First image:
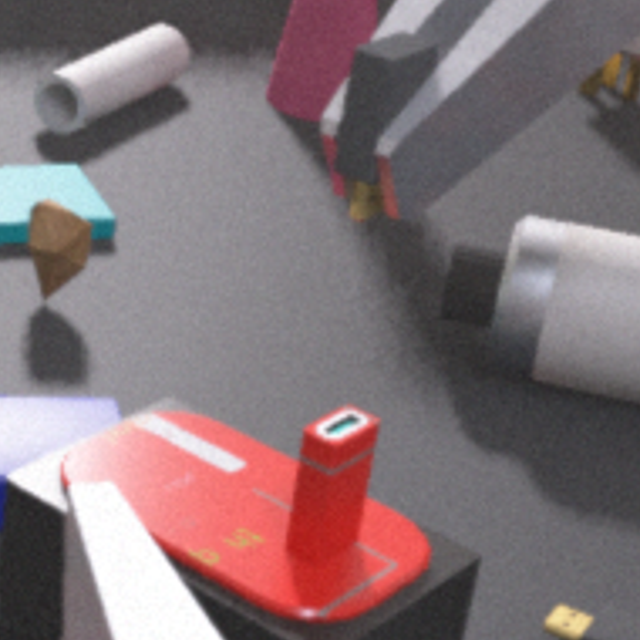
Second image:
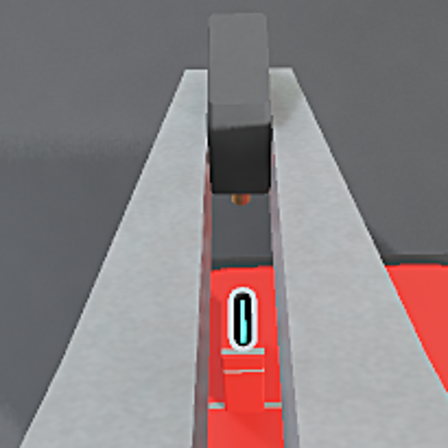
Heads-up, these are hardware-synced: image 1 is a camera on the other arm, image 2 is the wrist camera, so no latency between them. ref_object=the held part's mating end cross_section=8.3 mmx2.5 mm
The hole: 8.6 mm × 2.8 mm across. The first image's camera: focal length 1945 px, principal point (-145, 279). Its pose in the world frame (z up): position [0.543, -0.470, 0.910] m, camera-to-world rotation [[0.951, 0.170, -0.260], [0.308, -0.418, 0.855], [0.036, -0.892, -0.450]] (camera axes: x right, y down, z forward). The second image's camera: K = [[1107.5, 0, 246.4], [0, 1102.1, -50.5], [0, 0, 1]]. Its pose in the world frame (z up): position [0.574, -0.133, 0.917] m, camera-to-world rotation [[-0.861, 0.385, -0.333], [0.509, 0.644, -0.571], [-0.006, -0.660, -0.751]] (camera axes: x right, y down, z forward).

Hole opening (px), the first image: (342, 425)
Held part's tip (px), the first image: (368, 212)
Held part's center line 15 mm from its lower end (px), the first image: (385, 118)
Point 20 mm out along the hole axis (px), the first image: (361, 313)
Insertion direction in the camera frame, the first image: [-0.04, 0.89, 0.45]
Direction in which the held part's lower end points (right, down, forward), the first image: [-0.04, 0.89, 0.45]
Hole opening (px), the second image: (242, 318)
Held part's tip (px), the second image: (240, 177)
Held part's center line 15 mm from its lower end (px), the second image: (239, 113)
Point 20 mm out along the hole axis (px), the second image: (241, 259)
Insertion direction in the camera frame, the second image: [0.01, 0.66, 0.75]
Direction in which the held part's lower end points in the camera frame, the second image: [0.01, 0.66, 0.75]
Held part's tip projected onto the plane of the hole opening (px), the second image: (242, 301)
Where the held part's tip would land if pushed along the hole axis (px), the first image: (331, 430)
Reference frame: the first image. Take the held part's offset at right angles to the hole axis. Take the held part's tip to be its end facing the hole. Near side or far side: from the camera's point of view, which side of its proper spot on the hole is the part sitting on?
Near side
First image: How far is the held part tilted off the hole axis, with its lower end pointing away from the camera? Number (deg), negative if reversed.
0
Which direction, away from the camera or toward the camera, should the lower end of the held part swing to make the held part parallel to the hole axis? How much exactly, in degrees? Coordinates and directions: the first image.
0 deg
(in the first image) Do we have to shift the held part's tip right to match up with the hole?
Yes
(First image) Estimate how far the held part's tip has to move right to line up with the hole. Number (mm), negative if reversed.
1.4
